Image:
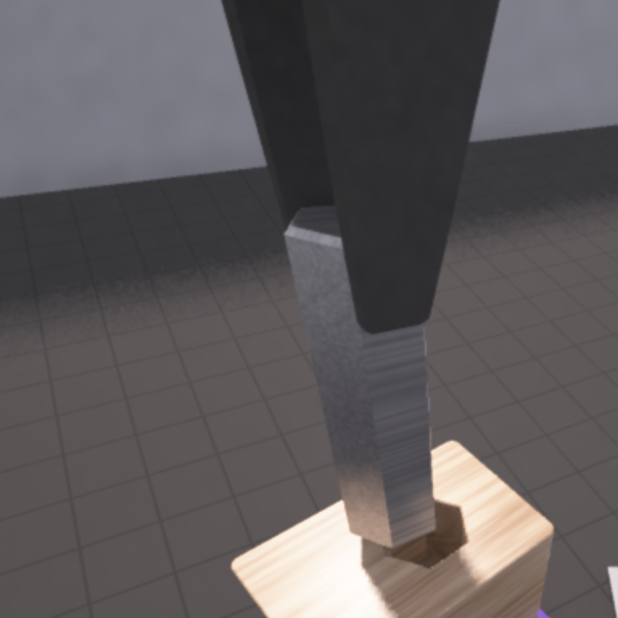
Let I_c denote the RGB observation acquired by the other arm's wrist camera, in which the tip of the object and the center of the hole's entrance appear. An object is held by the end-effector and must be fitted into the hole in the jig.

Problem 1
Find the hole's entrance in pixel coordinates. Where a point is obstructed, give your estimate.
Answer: (424, 529)

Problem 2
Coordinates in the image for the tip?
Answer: (394, 518)

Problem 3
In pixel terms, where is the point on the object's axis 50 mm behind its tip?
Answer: (371, 346)

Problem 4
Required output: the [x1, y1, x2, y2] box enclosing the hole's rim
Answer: [382, 496, 466, 565]

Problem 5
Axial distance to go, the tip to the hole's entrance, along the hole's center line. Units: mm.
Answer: 5.4 mm

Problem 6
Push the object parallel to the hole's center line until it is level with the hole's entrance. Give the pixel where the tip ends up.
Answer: (396, 530)

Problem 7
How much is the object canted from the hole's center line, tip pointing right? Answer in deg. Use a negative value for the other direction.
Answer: -3

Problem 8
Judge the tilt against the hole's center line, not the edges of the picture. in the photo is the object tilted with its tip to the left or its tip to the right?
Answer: left

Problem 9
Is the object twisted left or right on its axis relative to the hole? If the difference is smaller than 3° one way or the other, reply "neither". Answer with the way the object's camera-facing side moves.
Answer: left

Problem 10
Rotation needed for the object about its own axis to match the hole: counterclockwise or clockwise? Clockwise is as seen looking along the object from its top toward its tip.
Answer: counterclockwise

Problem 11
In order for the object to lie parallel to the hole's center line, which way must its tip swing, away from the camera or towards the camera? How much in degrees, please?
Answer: away, 9°
